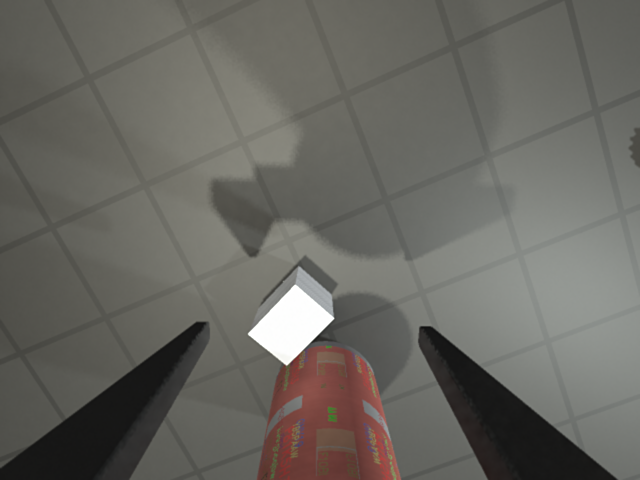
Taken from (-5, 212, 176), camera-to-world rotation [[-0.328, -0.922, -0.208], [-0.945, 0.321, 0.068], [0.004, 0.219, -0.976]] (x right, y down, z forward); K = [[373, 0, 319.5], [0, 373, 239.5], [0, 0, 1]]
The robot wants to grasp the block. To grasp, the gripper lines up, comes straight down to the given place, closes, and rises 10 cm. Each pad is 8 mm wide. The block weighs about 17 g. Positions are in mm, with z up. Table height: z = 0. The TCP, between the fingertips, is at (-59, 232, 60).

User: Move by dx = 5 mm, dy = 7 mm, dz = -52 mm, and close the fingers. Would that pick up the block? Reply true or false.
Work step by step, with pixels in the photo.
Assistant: Open fingertips: (224, 273) and (372, 277)
Their height above the table: 8 mm
Way in: clear.
The fingers overlap it by 20 mm from their tips.
They meet a corner or a slope.
That's too steep for friction to hold.
Answer: false

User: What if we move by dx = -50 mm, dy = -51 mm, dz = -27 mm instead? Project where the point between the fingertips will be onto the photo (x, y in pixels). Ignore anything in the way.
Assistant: (467, 369)

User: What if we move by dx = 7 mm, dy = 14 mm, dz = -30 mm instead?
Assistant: (277, 295)
